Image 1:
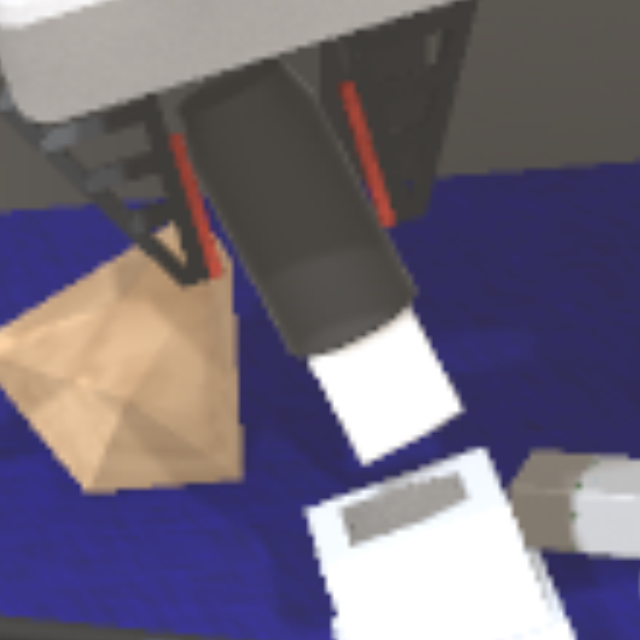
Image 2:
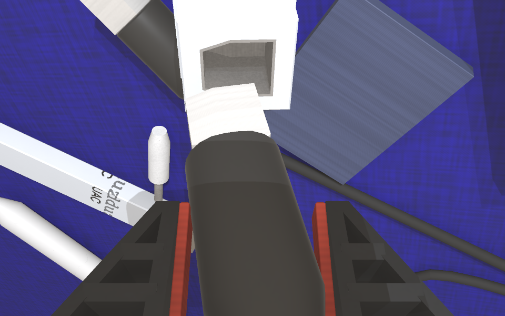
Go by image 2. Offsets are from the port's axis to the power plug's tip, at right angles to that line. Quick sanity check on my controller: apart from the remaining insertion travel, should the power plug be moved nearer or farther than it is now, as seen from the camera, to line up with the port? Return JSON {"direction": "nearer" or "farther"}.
{"direction": "nearer"}
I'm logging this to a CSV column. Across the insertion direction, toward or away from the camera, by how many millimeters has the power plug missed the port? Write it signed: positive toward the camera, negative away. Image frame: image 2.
-4
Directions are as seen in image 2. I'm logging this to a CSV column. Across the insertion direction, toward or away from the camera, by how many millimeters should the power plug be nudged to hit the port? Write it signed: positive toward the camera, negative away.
4
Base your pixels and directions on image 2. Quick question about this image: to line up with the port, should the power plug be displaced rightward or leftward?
It should be displaced rightward.
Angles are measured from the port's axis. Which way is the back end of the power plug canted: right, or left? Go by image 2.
It's canted right.
